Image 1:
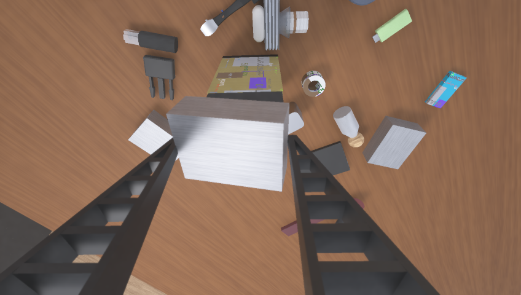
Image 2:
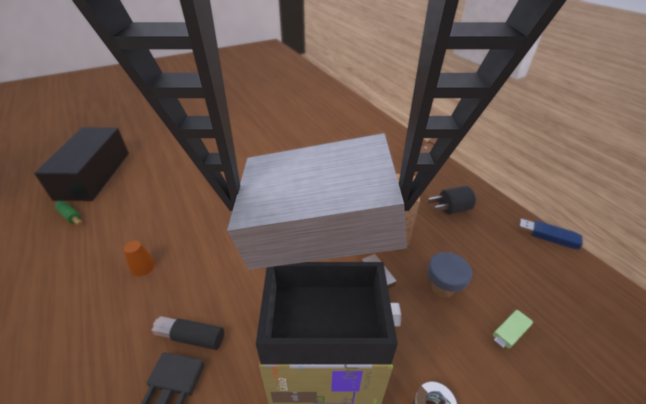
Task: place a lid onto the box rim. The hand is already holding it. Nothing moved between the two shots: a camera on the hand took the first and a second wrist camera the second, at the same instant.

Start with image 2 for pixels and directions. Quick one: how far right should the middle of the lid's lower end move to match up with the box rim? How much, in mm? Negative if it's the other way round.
1
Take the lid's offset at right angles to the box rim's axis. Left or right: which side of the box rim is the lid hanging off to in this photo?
left
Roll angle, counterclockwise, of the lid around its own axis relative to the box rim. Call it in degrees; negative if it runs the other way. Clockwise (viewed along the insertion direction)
0
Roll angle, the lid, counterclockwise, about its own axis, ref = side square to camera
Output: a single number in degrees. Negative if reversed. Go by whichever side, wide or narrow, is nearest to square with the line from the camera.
-10
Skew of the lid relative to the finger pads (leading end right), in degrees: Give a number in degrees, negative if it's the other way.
12
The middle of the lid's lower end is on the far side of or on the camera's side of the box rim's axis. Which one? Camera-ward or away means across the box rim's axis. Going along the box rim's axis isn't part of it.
far side
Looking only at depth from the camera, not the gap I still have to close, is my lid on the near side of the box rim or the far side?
It's on the far side.
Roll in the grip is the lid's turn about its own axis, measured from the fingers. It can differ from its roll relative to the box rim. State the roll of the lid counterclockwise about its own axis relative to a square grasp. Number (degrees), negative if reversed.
0
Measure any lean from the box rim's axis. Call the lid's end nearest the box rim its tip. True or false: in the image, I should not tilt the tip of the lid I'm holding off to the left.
False
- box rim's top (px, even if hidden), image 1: [245, 128]
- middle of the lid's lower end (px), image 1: [238, 132]
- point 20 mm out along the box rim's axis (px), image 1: [243, 143]
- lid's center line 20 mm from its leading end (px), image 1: [228, 152]
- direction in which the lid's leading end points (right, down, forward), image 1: [0.22, -0.58, 0.78]
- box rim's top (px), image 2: [325, 298]
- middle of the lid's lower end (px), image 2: [324, 218]
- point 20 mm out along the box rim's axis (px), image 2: [326, 271]
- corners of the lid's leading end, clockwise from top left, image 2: [262, 195], [388, 175], [407, 248], [248, 270]
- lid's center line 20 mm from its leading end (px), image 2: [314, 181]
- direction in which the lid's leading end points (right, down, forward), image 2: [0.20, 0.74, 0.64]
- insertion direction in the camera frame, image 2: [0.00, 0.75, 0.66]
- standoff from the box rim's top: 33 mm
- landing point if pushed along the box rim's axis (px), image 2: [324, 267]
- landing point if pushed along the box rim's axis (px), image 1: [242, 107]
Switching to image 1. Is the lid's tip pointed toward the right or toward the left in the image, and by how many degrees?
Toward the right, 12°
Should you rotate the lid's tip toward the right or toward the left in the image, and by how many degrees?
Toward the left, 12°
